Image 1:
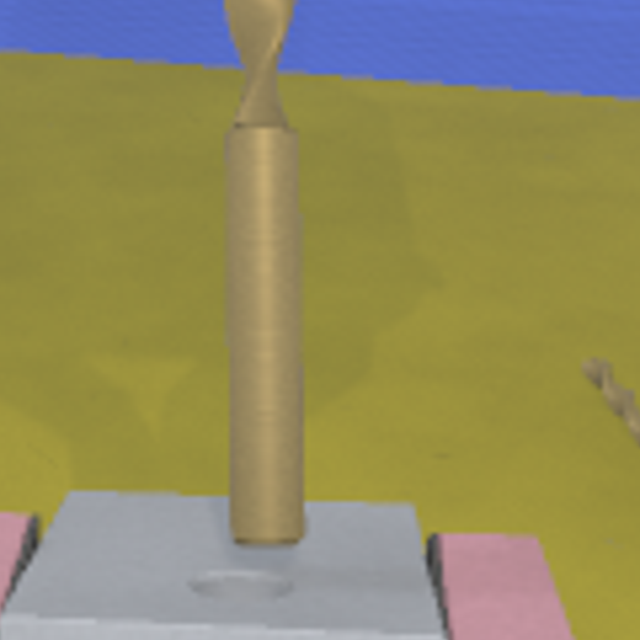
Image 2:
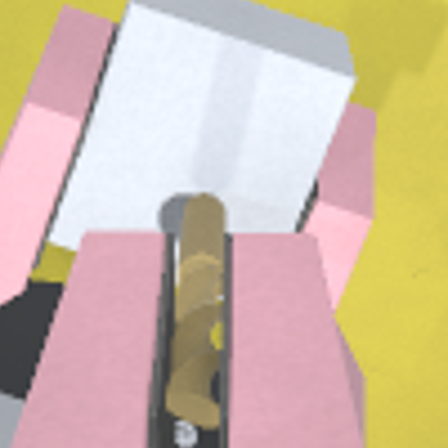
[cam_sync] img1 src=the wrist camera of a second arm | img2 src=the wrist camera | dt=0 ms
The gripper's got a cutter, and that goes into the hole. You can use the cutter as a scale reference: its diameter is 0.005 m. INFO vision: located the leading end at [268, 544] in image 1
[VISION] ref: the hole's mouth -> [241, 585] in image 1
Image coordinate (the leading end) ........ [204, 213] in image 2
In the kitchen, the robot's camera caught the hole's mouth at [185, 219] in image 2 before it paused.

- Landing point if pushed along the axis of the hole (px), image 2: [205, 206]
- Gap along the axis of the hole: 2.1 mm
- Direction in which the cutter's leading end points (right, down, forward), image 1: [0.01, 1.00, -0.07]
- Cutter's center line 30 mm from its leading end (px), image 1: [261, 98]
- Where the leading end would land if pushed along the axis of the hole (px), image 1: [267, 575]
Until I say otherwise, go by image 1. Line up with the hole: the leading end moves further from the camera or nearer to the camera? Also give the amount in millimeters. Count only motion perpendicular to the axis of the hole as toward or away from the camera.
Nearer, 2.4 mm
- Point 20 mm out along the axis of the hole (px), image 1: [251, 281]
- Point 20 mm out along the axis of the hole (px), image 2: [178, 299]
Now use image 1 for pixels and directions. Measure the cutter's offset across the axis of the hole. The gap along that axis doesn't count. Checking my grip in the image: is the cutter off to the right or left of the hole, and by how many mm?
Right, 1.7 mm
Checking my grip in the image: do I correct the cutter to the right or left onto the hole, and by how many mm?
Left, 1.7 mm
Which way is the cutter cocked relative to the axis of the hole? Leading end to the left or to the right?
Right
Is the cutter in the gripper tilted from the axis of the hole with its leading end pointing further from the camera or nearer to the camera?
Nearer
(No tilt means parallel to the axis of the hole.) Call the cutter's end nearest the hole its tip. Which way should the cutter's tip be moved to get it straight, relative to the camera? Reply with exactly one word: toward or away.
away
